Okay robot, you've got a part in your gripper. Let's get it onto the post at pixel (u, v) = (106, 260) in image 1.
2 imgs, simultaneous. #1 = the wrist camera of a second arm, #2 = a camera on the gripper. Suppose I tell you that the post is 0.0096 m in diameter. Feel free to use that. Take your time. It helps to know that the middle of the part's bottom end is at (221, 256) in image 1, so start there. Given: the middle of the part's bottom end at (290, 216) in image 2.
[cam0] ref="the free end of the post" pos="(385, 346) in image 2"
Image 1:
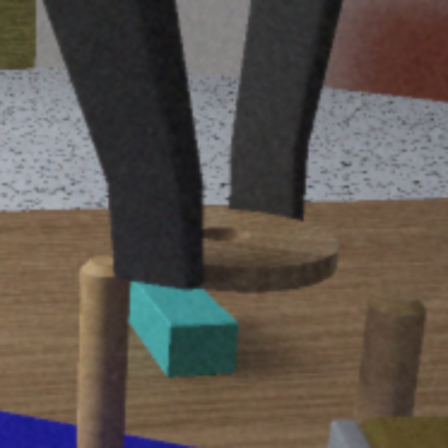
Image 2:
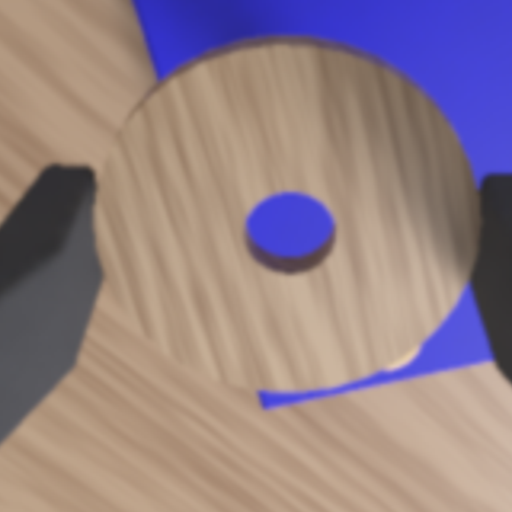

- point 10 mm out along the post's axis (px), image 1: (108, 209)
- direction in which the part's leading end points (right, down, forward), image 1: [-0.01, 0.96, 0.27]
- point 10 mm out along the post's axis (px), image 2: (394, 394)
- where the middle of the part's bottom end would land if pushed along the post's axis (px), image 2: (290, 212)
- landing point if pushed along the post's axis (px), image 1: (221, 263)
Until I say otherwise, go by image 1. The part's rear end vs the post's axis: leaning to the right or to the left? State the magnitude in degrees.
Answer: 0°
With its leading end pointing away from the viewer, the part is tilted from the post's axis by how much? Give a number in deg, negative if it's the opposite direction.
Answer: 0
